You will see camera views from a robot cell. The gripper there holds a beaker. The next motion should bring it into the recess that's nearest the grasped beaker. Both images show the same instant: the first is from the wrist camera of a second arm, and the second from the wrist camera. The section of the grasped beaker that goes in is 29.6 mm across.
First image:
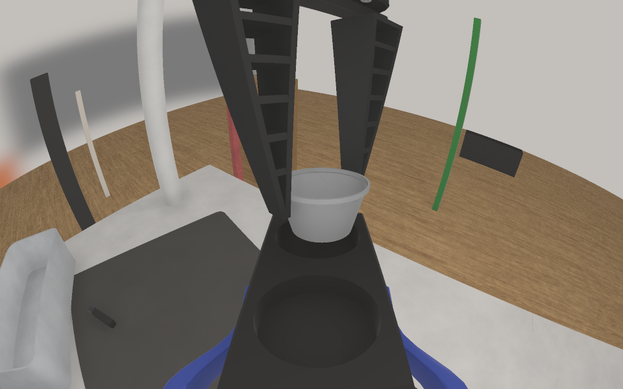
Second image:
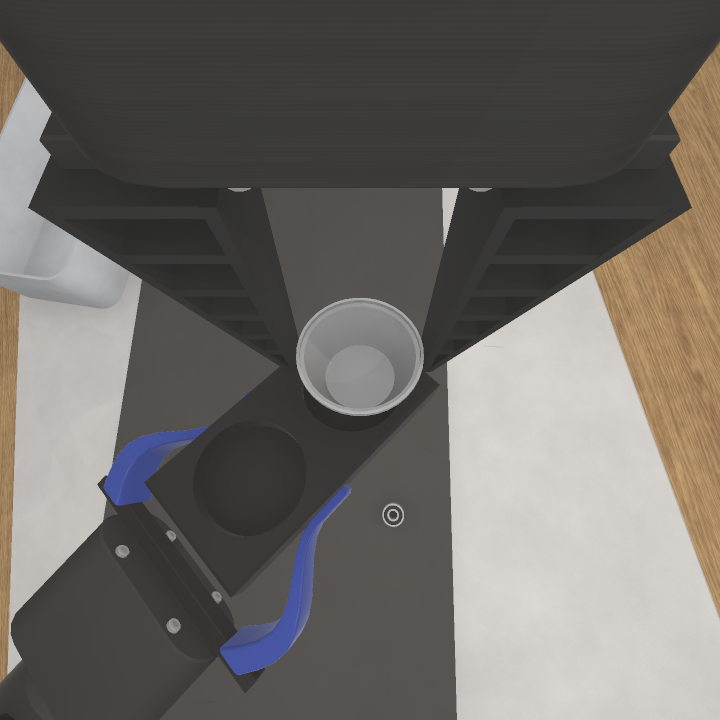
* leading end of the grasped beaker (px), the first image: (321, 226)
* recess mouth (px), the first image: (317, 233)
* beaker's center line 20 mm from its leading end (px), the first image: (321, 189)
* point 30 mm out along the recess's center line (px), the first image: (317, 175)
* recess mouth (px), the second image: (351, 380)
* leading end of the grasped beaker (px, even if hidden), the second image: (359, 377)
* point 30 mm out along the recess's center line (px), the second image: (350, 349)
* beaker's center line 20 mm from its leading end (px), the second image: (359, 357)
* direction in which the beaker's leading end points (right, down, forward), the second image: [0.00, 0.40, 0.92]
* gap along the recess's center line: 2.4 mm
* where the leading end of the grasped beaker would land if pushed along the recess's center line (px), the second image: (359, 379)
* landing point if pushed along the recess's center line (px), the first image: (321, 231)
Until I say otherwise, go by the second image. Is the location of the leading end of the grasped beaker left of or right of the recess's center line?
right
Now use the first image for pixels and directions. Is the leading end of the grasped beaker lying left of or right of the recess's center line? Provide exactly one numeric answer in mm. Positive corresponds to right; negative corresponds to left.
1.9
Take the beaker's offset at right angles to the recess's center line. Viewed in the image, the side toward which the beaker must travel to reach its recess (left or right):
Left
